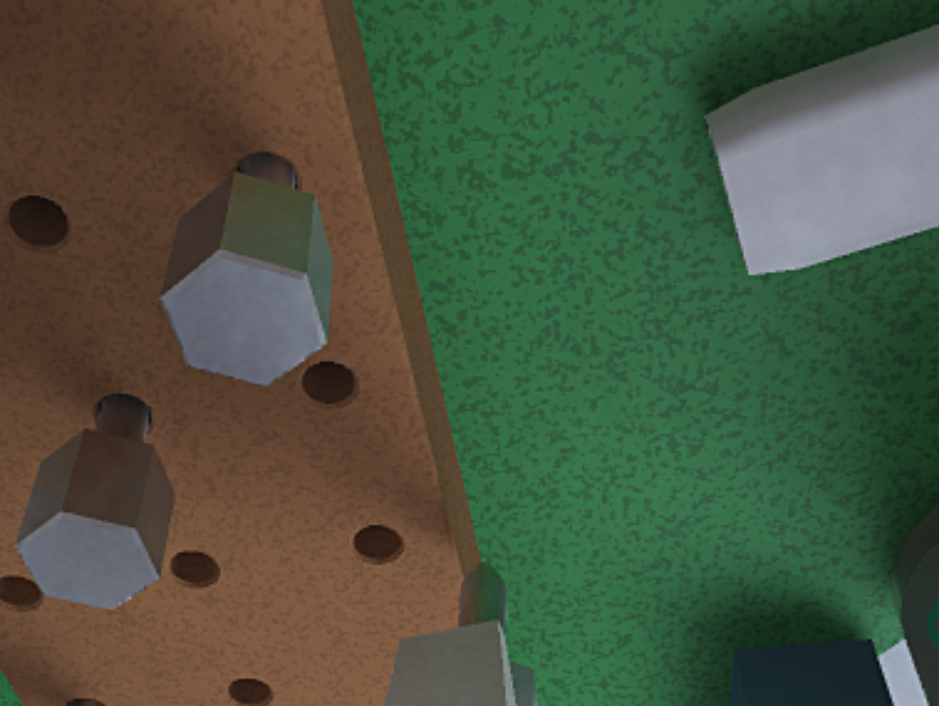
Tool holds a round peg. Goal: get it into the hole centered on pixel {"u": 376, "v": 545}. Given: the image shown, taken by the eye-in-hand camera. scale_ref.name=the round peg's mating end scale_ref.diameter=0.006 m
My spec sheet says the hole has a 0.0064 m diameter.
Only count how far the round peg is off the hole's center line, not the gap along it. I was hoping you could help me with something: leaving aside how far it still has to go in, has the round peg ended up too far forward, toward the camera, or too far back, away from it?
back
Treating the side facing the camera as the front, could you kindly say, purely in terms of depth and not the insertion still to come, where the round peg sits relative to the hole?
Behind it
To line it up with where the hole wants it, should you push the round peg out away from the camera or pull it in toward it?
Pull in
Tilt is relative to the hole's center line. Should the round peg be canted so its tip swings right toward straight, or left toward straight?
Left
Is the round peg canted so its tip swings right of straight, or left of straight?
Right
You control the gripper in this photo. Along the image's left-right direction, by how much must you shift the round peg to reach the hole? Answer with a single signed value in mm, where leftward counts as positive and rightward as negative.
+14.2 mm
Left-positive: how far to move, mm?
14.2 mm
